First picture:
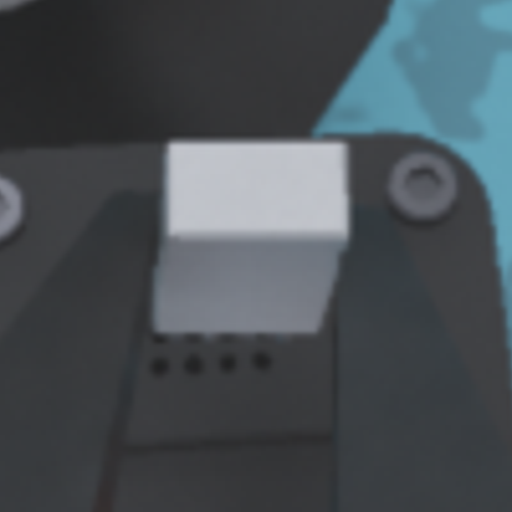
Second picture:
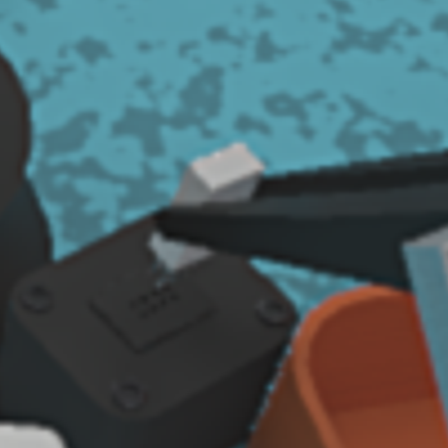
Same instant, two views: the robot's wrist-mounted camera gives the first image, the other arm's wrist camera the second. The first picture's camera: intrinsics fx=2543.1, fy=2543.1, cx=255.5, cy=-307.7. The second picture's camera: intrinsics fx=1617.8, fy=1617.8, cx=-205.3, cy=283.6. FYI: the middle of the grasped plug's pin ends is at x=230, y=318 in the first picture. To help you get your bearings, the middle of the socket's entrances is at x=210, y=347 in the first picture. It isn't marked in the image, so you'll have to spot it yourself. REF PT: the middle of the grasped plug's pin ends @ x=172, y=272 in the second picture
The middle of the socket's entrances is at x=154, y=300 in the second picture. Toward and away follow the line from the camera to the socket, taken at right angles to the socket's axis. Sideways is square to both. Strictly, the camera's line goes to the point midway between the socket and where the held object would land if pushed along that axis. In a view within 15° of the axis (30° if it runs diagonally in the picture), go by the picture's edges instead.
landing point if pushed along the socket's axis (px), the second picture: x=163, y=300
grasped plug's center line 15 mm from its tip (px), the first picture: x=243, y=255
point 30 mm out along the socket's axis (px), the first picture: x=209, y=180
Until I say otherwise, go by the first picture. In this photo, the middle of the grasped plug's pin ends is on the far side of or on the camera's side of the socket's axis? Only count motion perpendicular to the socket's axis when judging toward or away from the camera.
camera's side
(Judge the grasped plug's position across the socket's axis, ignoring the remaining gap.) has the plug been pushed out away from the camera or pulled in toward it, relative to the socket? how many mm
pulled in toward the camera, 0.8 mm
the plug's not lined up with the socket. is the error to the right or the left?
to the right
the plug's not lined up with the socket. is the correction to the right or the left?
to the left
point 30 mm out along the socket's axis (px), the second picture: x=190, y=185
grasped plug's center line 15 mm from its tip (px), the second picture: x=200, y=218
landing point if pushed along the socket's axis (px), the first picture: x=229, y=357
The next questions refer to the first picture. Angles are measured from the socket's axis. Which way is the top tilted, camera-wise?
Toward the camera.
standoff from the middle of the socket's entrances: 7.9 mm
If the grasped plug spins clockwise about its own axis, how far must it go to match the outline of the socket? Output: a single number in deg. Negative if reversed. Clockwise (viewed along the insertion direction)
-2
